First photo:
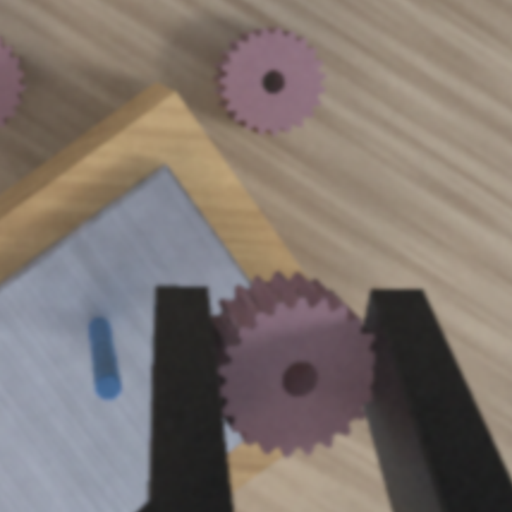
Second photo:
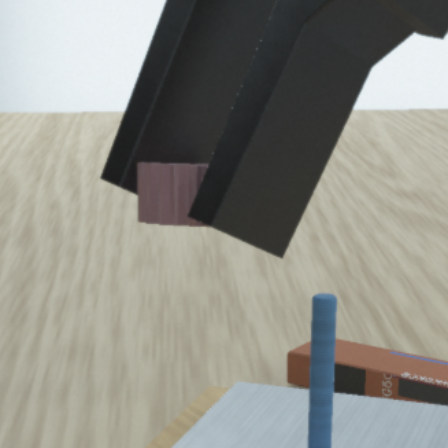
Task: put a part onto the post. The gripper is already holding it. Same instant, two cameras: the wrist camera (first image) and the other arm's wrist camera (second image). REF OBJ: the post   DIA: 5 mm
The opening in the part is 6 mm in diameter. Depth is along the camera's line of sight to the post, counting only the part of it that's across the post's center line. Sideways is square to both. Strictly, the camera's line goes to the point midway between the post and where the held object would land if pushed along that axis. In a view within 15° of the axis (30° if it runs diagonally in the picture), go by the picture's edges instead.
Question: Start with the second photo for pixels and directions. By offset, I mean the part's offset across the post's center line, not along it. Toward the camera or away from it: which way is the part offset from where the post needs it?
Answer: Away
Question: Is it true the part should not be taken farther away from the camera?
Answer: Yes
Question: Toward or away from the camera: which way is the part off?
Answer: Away from the camera
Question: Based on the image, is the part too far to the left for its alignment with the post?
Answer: Yes
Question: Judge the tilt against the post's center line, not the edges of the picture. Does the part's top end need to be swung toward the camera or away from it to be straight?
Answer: The top end needs to be swung toward the camera.
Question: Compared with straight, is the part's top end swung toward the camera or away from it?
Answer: The top end is swung away from the camera.
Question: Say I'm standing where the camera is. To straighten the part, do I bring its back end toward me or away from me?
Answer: Toward
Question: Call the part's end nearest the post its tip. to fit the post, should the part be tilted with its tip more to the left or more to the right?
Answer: right
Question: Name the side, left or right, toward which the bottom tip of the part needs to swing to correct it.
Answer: right
